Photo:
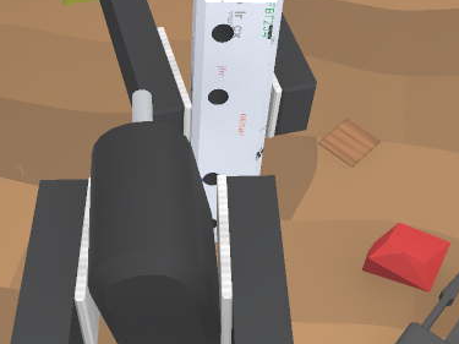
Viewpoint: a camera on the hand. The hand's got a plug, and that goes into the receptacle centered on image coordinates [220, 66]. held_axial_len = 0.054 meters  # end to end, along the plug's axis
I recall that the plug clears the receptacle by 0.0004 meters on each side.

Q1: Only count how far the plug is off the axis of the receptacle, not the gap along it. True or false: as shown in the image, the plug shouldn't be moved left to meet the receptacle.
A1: True
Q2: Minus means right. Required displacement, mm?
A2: -16 mm
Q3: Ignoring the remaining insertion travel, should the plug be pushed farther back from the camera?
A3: No.
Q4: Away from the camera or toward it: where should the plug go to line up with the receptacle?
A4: Toward it
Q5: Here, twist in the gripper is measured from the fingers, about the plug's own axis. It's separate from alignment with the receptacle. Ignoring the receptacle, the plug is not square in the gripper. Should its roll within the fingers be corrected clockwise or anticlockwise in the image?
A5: Clockwise
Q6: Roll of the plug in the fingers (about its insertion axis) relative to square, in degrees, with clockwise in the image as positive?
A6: -11°
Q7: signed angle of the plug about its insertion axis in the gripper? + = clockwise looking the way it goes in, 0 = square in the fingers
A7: -11°
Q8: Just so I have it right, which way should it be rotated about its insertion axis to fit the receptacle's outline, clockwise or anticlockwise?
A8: Clockwise
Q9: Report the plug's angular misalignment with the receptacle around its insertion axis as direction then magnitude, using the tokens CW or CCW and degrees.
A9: CCW 14
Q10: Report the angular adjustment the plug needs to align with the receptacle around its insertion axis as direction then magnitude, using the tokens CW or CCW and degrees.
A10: CW 14
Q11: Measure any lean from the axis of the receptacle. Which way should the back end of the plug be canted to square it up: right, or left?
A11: It should be canted left.
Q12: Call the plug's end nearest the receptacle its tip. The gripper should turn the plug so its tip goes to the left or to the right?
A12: So the tip goes to the right.
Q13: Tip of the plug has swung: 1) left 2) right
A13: 1
